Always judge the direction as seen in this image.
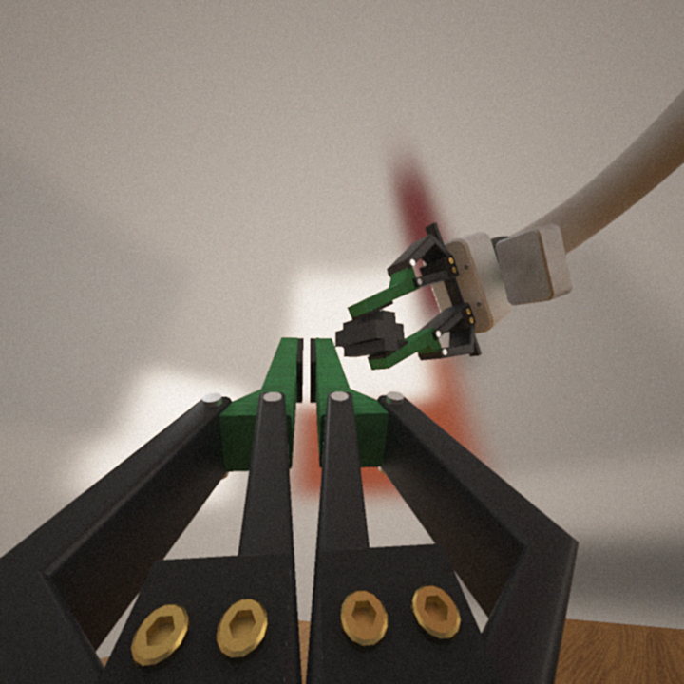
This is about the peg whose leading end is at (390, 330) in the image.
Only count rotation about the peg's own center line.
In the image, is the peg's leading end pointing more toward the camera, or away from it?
Toward
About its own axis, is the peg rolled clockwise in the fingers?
Yes
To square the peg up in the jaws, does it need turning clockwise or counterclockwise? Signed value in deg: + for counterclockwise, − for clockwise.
25
